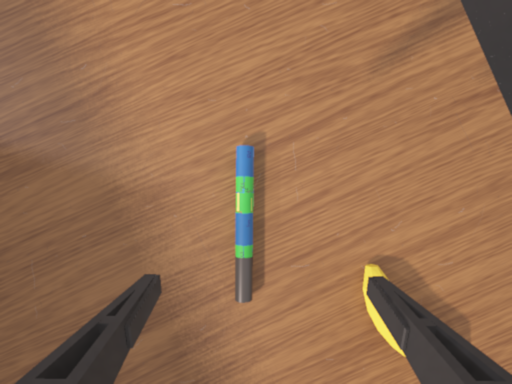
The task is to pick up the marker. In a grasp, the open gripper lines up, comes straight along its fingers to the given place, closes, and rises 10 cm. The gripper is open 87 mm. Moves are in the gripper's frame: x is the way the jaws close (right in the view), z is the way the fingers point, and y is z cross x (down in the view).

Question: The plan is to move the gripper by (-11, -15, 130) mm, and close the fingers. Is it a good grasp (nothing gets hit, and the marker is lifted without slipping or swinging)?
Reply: No.

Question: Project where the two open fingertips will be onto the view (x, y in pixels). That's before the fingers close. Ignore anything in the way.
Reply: (195, 179) and (296, 180)

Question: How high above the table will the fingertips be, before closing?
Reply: 23 mm
